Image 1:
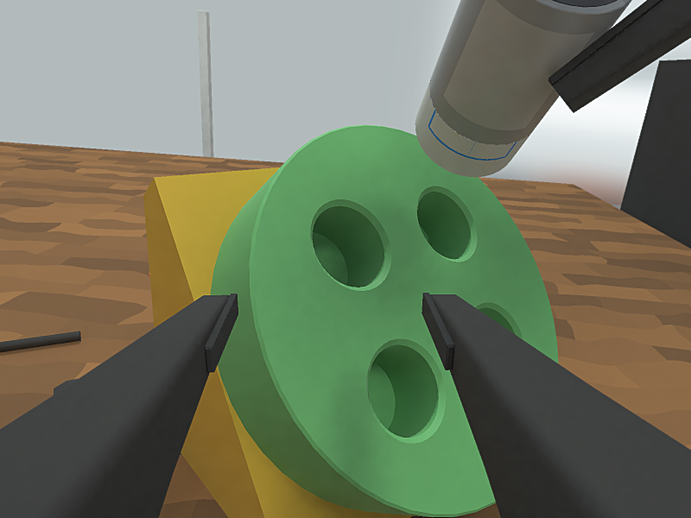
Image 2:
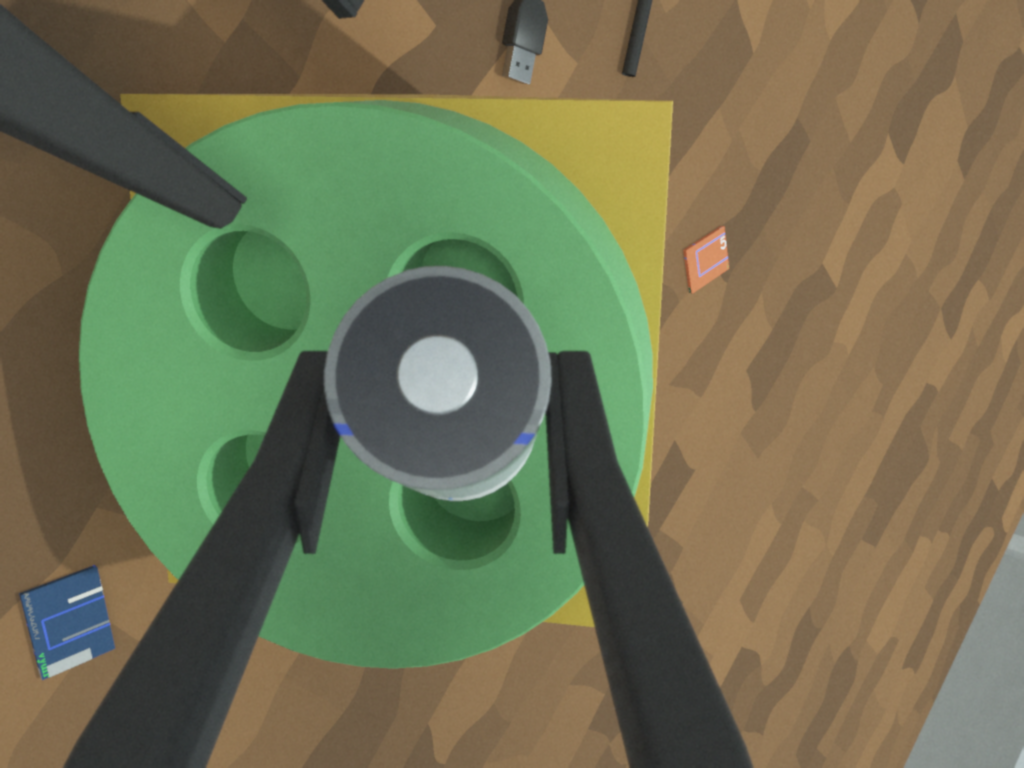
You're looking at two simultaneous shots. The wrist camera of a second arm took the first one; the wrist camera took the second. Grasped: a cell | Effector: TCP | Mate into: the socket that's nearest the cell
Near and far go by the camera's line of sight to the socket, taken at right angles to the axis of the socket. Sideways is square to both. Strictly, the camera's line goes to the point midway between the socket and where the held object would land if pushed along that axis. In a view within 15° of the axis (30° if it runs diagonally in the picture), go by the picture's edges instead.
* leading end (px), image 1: (466, 132)
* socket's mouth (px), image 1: (352, 244)
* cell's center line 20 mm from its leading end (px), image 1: (490, 89)
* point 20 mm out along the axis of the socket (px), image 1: (384, 223)
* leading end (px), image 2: (457, 420)
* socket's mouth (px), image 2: (453, 304)
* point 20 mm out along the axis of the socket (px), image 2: (434, 321)
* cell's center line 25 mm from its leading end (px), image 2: (450, 405)
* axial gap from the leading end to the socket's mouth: 57 mm
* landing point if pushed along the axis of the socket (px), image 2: (506, 350)
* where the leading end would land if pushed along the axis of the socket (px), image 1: (362, 207)
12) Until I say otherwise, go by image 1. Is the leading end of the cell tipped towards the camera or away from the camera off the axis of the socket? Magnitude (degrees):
22° away
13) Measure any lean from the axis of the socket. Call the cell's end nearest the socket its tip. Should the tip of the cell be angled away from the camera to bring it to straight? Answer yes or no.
no
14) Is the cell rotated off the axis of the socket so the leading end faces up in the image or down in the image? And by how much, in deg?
16° down
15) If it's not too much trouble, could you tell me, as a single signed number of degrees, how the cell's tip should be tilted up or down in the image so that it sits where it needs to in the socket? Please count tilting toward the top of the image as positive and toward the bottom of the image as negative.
+16°
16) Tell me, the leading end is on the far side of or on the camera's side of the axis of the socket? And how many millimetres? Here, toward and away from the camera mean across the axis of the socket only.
15 mm to the far side
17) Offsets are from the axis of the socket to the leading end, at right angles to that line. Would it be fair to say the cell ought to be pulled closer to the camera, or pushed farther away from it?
pulled
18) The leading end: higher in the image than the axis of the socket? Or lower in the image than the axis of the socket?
higher
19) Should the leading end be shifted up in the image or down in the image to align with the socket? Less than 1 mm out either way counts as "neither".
down
